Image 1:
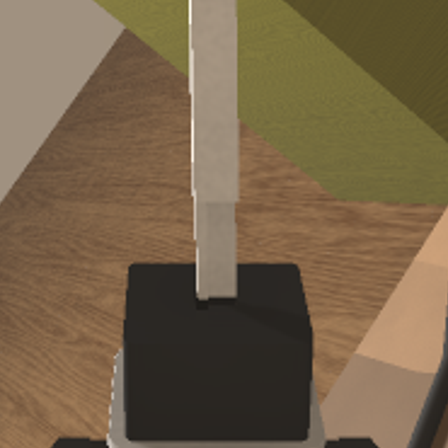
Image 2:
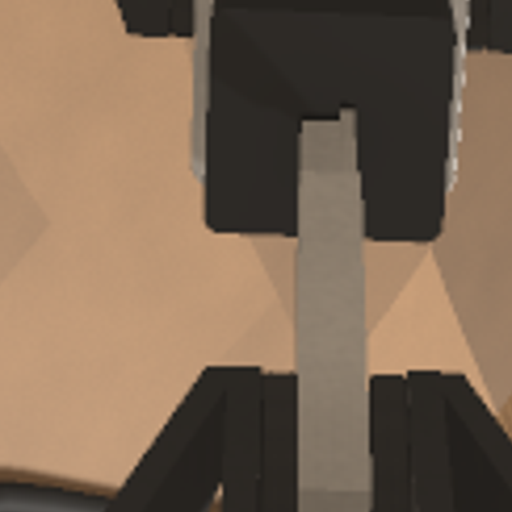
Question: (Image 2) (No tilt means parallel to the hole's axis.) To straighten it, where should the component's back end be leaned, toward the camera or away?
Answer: It should be leaned toward the camera.
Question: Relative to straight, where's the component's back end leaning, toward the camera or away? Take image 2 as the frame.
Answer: It's leaning away from the camera.
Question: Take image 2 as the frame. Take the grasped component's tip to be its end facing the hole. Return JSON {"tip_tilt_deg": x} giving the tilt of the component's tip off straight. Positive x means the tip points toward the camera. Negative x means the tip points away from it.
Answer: {"tip_tilt_deg": 15}
